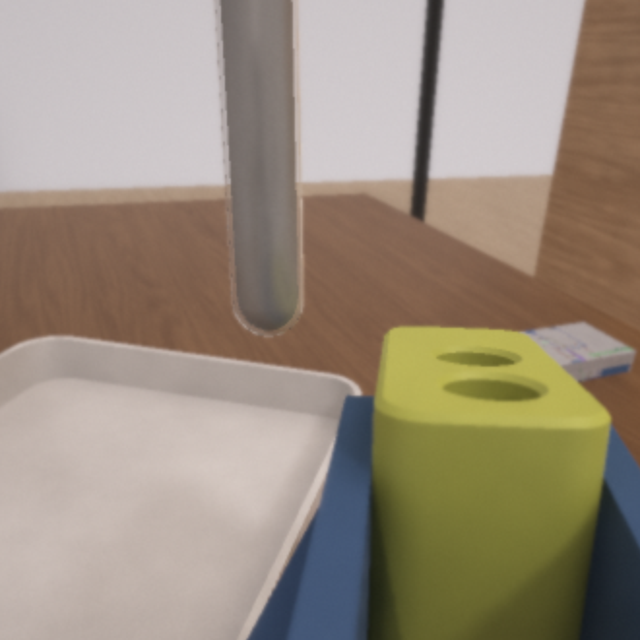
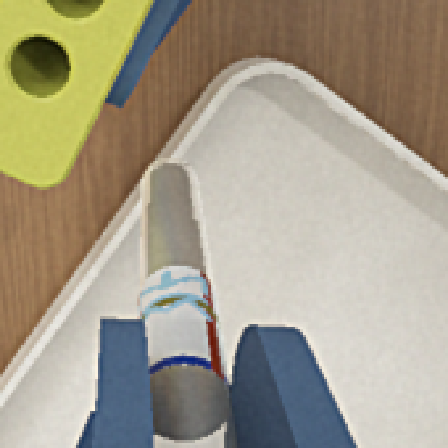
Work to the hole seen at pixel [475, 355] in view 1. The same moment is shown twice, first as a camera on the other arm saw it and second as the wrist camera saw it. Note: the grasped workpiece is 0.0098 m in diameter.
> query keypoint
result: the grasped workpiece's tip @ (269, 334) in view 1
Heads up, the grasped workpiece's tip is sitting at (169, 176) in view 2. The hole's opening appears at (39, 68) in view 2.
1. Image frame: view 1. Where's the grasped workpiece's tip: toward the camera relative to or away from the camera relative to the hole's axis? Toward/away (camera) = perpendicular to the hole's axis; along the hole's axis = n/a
Away

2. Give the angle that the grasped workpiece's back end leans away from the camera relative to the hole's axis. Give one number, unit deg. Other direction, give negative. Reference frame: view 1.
-4.6
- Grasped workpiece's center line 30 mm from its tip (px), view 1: (260, 100)
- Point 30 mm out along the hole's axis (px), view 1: (495, 102)
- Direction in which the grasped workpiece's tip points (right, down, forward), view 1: [-0.03, 0.94, 0.35]
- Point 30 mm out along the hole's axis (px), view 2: (7, 135)
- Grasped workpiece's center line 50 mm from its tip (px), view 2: (178, 316)
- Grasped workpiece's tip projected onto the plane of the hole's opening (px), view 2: (169, 176)
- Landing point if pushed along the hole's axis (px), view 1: (269, 335)
